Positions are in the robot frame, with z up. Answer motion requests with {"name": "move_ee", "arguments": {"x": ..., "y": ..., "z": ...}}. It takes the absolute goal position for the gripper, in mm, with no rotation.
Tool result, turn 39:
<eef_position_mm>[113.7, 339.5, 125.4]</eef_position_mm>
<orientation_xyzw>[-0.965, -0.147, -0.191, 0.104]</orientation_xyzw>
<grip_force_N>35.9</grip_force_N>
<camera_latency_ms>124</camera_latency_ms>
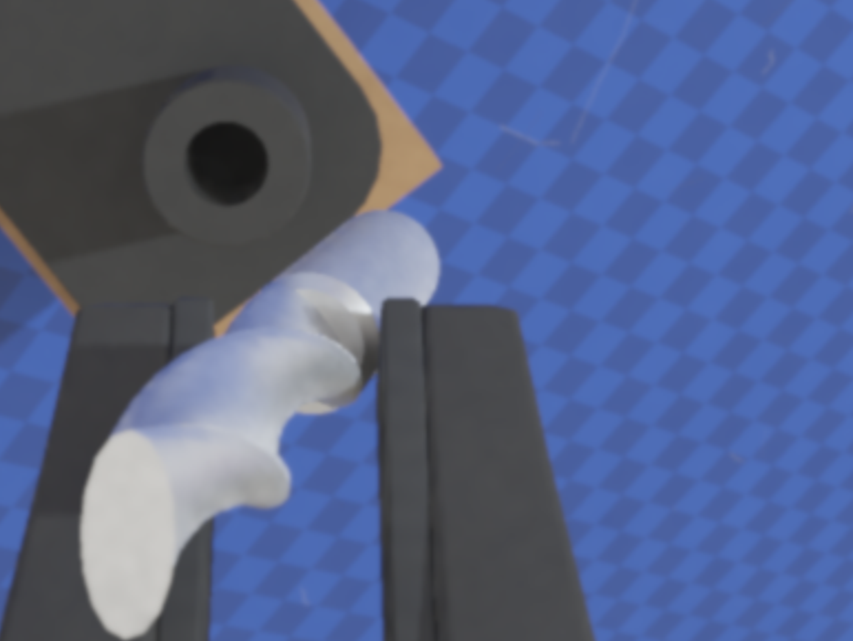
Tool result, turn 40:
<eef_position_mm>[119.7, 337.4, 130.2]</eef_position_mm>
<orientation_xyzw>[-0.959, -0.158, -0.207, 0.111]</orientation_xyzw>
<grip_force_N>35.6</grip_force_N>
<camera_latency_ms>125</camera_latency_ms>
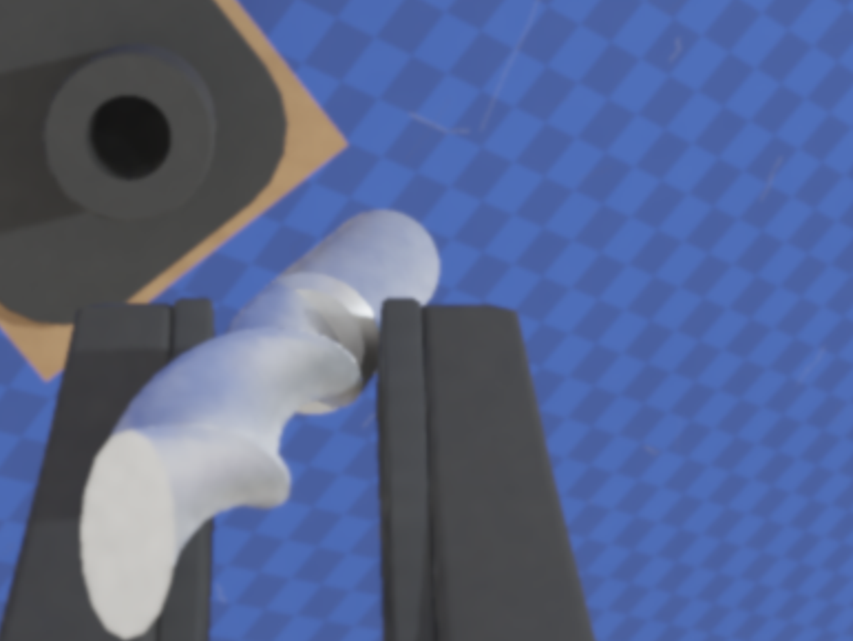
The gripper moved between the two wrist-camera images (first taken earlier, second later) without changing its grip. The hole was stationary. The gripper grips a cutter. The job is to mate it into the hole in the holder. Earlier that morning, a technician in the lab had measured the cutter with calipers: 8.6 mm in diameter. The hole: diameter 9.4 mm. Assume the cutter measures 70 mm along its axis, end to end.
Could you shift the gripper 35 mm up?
{"name": "move_ee", "arguments": {"x": 119.7, "y": 337.4, "z": 165.2}}

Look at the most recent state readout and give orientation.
[-0.959, -0.158, -0.207, 0.111]

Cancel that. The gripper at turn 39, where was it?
[113.7, 339.5, 125.4]
